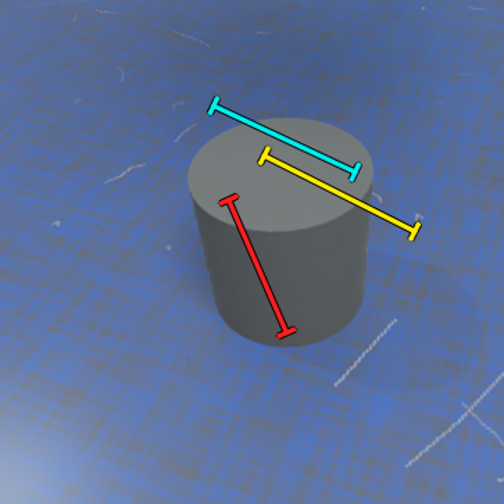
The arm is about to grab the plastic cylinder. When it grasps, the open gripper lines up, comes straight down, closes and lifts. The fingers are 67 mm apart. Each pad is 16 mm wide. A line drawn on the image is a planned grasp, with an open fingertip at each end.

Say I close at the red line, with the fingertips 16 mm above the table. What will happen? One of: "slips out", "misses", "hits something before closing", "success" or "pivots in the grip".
success
